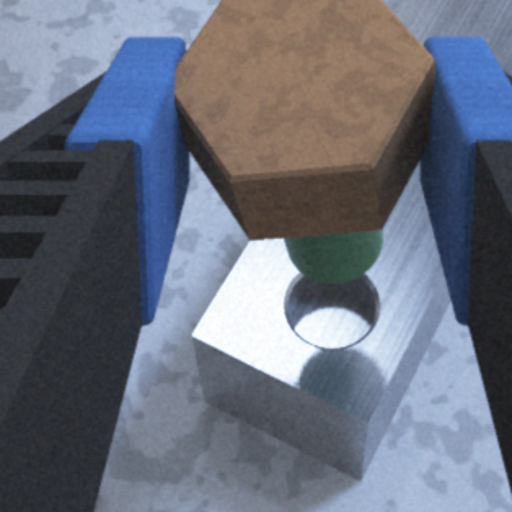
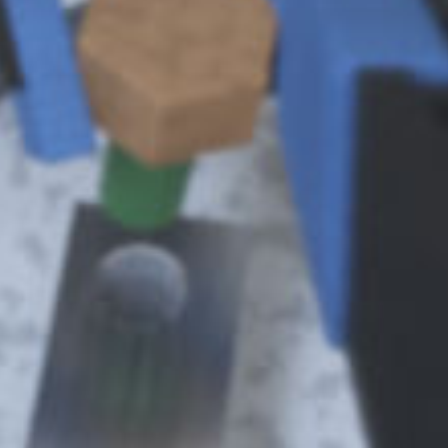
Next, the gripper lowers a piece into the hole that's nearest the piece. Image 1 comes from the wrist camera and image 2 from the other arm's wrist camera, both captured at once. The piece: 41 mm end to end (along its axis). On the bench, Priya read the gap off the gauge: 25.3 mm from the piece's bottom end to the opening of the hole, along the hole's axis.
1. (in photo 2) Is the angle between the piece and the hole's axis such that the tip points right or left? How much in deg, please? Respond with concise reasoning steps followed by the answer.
Tip at (141,193)
30 mm back along its center line: (169,69)
If it were straight, that would be at (147,80)
The difference has a component of 21.4 px right
At about 7.06 px/mm, that's 21.4 / 7.06 = 3.0 mm
Its top leans asin(3.0 / 30) = 6° that way, so its tip points left
Answer: 6° left
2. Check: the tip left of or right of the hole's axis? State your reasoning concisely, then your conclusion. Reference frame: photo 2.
Tip at (141,193), hole at (140,286)
Gap along the axis ≈ 25.3 mm
Pushed straight in, it lands at (136,274)
Its miss has a component of 4.7 px left
Scale that way ≈ 6.06 px/mm
Offset = 4.7 / 6.06 = 0.8 mm
Answer: left
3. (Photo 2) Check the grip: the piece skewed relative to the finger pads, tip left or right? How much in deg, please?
7° left
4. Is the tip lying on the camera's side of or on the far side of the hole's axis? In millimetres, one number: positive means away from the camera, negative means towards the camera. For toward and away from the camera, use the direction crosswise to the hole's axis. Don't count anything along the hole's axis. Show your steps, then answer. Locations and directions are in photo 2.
Photo 2: tip at (141,193), hole at (140,286)
Photo 1: tip at (334,238), hole at (331,304)
Let g be the gap along the axis, d the offset away from photo 2's camera, and s the offset to the right in photo 2
s ≈ -0.8 mm
In photo 2 it looks 14.2 mm out along the axis: 0.49 g + 0.87 d = 14.2
In photo 1 it looks 9.0 mm out along the axis: 0.44 g - 0.85 d + 0.29 s = 9.0
Solving: g = 25.1 mm, d = 2.2 mm
Answer: +2.2
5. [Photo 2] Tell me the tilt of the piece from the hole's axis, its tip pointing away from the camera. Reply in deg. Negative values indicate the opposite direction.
-4
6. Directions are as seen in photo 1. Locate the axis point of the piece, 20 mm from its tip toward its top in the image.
(318,165)
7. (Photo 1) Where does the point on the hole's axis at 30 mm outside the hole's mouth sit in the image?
(335,206)
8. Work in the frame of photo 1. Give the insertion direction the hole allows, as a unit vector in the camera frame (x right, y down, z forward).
[0.00, 0.57, 0.82]
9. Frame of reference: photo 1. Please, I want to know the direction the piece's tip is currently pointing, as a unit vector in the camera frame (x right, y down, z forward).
[0.12, 0.53, 0.84]
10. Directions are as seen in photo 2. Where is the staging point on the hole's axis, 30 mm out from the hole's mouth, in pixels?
(146,189)
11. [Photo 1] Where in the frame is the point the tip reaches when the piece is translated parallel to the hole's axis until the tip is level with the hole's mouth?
(331,318)
